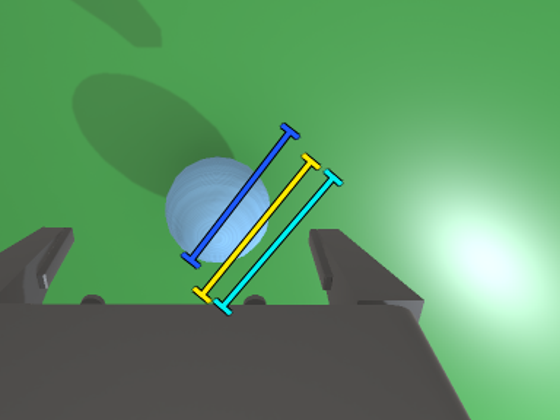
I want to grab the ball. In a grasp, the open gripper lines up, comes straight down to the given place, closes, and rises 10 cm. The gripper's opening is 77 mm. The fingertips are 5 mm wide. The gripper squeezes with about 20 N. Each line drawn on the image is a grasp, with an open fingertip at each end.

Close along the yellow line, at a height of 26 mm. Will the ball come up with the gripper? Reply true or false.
false
